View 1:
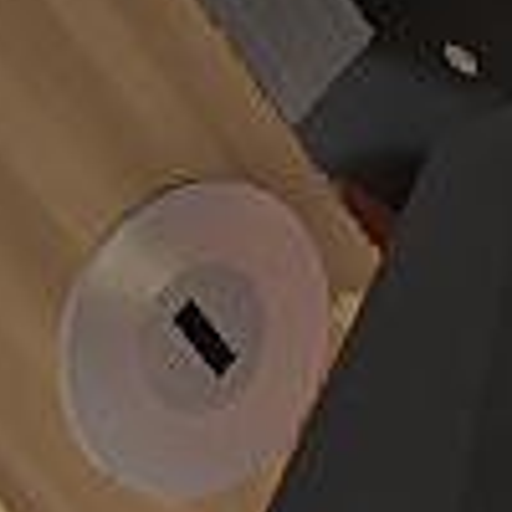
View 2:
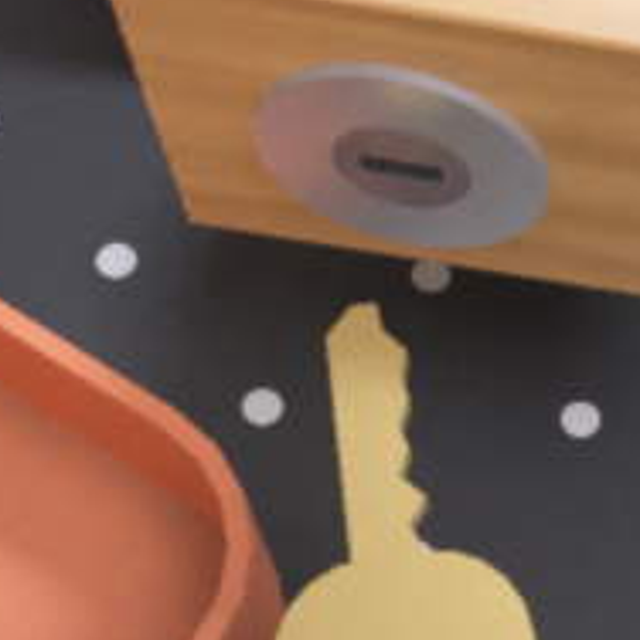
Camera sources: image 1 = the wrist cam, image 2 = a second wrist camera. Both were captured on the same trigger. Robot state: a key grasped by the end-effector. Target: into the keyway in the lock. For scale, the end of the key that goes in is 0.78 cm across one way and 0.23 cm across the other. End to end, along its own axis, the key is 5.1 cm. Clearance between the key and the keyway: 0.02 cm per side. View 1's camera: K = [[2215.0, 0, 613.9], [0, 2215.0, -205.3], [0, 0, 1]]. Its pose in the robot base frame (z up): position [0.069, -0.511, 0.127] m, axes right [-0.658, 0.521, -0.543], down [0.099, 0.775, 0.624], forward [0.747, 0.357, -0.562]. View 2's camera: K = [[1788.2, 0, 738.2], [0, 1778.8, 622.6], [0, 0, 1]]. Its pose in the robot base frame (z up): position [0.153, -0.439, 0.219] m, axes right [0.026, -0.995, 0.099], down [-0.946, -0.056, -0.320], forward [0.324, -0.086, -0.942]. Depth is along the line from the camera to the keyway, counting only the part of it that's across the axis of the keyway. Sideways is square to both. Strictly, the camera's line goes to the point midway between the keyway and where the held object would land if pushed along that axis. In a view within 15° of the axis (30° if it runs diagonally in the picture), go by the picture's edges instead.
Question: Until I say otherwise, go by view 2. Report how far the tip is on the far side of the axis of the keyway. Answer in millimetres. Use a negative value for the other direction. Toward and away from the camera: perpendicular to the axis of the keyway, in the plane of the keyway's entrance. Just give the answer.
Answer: 8
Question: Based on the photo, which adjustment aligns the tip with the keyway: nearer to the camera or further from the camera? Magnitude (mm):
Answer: Nearer, 8 mm
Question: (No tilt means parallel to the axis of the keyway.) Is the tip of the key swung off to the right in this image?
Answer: No.
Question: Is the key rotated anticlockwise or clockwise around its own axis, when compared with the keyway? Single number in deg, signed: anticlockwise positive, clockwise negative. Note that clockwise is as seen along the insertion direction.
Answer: 4
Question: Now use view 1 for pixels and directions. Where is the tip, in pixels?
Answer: (346, 312)
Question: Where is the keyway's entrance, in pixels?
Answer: (204, 338)
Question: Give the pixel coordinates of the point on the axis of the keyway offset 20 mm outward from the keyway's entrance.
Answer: (338, 373)
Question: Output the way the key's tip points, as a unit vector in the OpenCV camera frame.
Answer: [-0.54, 0.25, 0.80]
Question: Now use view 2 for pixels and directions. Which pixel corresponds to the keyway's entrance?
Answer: (401, 168)
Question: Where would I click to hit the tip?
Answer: (365, 310)
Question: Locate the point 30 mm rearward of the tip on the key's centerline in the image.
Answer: (398, 588)
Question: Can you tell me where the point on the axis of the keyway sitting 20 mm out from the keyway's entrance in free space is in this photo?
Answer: (362, 347)
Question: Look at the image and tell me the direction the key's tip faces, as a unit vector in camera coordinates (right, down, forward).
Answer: [-0.17, -0.94, 0.30]
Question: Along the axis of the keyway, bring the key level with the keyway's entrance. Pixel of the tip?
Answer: (388, 205)
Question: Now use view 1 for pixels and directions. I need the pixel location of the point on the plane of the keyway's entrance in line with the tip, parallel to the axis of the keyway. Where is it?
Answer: (265, 293)
